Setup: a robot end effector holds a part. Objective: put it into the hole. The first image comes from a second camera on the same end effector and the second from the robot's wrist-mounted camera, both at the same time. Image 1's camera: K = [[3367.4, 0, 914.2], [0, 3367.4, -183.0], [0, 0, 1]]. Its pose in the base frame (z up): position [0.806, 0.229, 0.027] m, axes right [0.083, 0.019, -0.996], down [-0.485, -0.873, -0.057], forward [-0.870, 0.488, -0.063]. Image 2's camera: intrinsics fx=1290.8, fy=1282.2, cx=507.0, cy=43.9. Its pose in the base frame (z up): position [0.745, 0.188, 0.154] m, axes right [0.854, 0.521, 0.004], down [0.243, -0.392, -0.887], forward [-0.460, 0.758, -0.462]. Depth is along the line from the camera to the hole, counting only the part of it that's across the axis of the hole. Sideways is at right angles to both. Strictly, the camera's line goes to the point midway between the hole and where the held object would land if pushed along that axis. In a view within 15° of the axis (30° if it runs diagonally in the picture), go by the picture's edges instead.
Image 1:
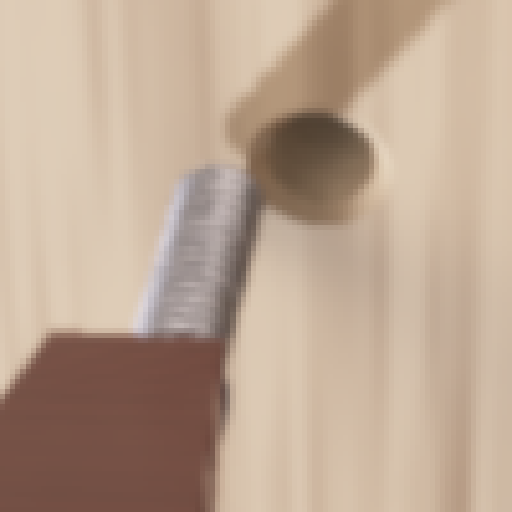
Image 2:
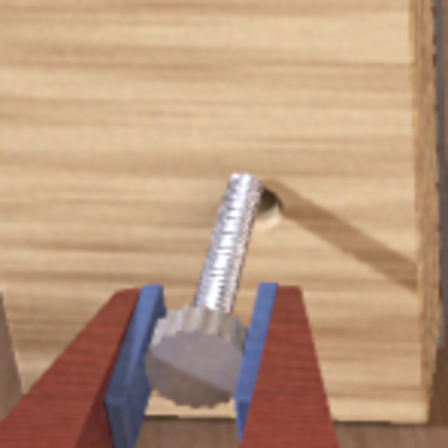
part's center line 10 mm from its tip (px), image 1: (191, 308)
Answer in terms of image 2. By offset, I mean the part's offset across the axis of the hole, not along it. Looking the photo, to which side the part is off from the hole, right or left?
Left
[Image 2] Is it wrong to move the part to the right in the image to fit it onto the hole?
No
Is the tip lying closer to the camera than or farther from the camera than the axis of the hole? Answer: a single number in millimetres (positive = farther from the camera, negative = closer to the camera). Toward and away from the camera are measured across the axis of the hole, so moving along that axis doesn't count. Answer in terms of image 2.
-4.4
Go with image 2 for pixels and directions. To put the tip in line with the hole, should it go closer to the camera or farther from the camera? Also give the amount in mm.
farther, 4.4 mm
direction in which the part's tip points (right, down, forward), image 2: [-0.03, -0.46, 0.89]
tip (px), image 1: (220, 198)
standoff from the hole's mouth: 2.0 mm
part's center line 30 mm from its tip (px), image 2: (207, 326)
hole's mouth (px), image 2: (256, 208)
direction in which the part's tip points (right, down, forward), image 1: [-0.03, -0.46, 0.89]
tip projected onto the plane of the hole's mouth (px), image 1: (226, 175)
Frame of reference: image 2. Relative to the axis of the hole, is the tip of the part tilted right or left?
left
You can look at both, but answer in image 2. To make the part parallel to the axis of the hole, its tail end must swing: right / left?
left
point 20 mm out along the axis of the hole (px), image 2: (224, 296)
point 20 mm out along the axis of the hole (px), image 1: (268, 417)
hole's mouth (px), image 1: (319, 168)
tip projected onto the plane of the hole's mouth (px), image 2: (247, 178)
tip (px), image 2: (244, 186)
